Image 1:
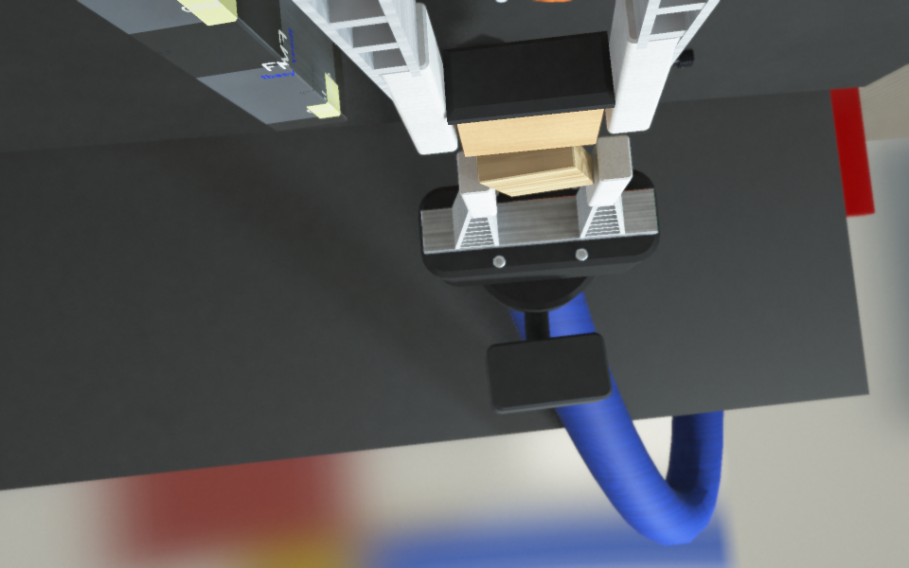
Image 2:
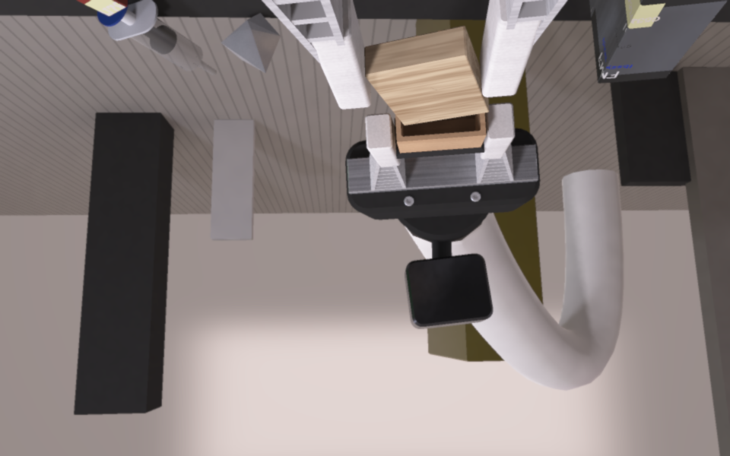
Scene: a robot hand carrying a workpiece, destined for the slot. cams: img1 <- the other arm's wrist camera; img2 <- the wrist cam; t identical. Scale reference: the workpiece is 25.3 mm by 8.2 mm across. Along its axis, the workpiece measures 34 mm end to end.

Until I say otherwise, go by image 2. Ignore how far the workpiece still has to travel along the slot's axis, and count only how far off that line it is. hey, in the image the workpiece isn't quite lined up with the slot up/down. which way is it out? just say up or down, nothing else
down
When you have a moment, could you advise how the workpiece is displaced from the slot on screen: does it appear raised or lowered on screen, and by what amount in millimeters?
Lowered, 0.6 mm
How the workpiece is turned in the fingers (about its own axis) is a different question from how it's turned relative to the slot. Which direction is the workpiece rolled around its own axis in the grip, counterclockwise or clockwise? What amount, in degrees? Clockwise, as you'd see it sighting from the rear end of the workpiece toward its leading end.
1.2° clockwise
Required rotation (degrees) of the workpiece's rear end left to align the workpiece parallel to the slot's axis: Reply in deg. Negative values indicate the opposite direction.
-14.4
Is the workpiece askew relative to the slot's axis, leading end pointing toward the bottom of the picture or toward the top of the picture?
Down
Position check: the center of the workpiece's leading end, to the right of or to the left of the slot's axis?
Right
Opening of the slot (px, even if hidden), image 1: (527, 125)
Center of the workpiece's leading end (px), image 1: (524, 159)
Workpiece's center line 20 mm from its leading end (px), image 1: (540, 170)
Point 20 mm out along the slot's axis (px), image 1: (528, 156)
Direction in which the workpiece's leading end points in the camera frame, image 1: [-0.33, 0.01, -0.94]
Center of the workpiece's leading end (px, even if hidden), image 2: (445, 106)
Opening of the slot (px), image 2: (440, 120)
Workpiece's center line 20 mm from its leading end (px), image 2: (427, 76)
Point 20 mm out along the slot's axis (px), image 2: (441, 104)
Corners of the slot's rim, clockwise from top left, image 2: (399, 110), (479, 104), (480, 130), (401, 136)
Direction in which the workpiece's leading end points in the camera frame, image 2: [0.36, 0.20, 0.91]
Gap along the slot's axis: 20.0 mm
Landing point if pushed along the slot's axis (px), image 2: (443, 122)
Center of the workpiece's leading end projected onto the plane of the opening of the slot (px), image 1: (523, 128)
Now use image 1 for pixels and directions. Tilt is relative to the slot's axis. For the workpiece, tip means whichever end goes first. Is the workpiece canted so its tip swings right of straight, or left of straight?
Left
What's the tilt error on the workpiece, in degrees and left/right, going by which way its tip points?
13.3° left
